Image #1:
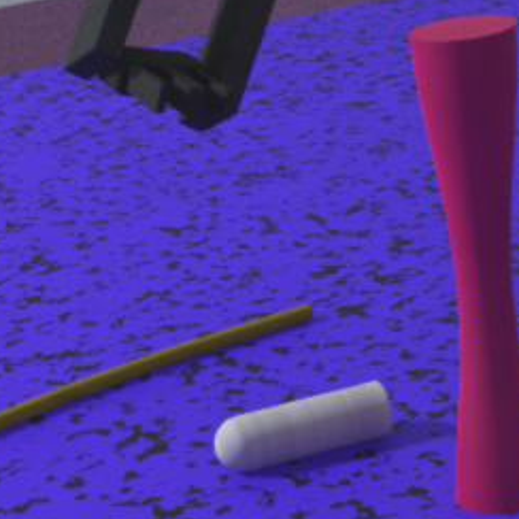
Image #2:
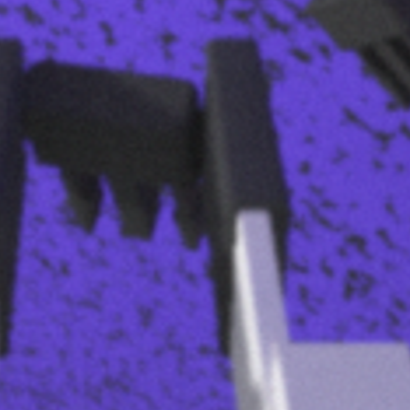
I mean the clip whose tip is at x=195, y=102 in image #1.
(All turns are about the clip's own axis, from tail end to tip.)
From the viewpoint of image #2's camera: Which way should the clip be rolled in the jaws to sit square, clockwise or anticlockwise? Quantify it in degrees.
Anticlockwise, 16.4°
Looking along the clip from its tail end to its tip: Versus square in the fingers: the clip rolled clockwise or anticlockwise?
Clockwise
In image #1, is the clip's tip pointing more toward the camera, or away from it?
Toward
